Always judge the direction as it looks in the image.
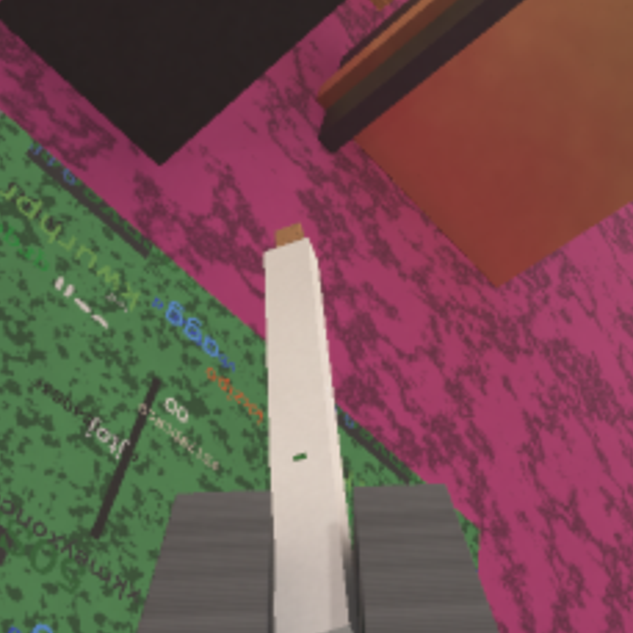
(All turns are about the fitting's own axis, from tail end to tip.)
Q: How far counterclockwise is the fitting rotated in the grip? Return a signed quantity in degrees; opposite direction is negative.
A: +18
